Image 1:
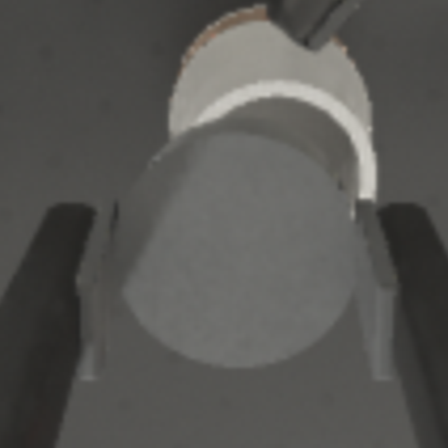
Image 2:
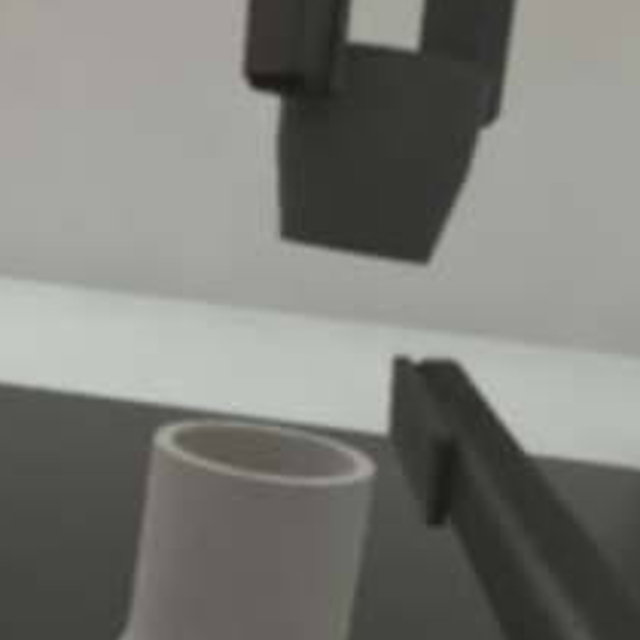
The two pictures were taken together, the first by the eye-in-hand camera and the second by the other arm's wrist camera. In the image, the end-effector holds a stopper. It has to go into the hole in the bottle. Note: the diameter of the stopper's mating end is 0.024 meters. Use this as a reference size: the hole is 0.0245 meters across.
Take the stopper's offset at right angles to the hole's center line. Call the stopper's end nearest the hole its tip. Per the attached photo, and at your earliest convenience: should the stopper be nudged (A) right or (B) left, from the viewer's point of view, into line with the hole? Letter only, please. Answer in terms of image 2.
B
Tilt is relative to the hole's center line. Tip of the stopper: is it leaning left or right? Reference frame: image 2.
Left.
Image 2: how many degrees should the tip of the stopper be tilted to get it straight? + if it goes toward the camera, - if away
-2°
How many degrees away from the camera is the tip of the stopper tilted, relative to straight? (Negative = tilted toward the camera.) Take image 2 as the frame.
-2°
